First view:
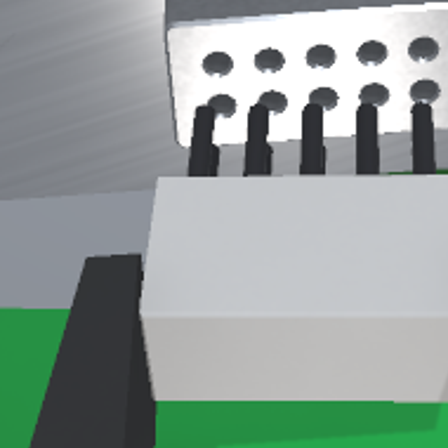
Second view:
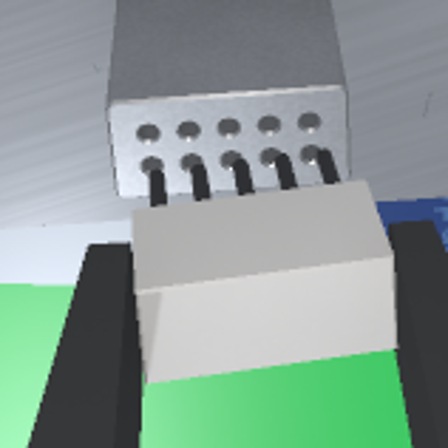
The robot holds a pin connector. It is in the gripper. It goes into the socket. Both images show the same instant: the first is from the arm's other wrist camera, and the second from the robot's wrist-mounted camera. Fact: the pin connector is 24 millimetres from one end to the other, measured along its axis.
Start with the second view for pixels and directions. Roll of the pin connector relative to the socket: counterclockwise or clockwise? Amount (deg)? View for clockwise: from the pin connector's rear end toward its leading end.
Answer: 0°
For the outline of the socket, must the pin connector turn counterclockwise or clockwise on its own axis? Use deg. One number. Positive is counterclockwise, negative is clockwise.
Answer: 0
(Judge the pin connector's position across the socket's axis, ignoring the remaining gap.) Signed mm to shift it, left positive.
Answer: 1 mm
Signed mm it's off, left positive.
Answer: -1 mm
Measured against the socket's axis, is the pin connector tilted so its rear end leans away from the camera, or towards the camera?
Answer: towards
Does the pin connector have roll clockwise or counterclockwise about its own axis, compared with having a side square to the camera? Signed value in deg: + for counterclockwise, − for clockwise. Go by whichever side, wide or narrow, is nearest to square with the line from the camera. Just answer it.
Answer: -6
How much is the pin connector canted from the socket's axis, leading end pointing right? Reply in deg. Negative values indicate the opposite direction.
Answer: -5
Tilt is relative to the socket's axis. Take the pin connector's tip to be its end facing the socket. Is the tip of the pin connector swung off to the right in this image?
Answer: No.
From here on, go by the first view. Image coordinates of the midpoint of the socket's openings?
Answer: (322, 78)
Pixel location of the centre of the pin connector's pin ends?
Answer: (314, 130)
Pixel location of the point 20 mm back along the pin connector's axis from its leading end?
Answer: (308, 313)
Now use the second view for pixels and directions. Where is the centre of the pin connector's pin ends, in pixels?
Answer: (242, 184)
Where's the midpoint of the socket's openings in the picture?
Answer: (230, 144)
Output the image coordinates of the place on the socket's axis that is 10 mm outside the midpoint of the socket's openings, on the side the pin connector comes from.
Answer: (232, 199)
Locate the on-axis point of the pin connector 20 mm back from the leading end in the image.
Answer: (264, 293)
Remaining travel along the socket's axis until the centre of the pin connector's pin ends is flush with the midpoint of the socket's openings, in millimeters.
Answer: 8 mm
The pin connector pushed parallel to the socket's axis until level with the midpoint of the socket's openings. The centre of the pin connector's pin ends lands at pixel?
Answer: (239, 143)
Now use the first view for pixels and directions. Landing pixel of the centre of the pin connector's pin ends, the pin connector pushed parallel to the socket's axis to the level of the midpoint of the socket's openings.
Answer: (309, 79)
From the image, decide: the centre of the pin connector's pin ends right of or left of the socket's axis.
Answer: left
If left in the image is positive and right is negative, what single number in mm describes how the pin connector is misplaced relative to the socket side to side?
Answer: +1 mm
